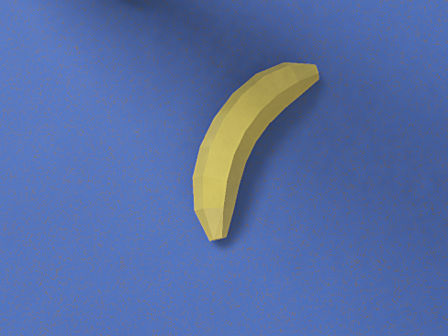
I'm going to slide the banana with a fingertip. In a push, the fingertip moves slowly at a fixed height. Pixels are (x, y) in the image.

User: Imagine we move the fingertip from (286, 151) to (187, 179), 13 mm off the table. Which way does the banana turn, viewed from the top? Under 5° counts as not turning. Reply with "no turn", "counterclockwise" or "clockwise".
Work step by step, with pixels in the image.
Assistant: In the image, it goes mostly left.
The center of mass is at (242, 134).
The push's line passes below the center of mass.
Pushing left, below the center of mass, turns it clockwise.
Answer: clockwise
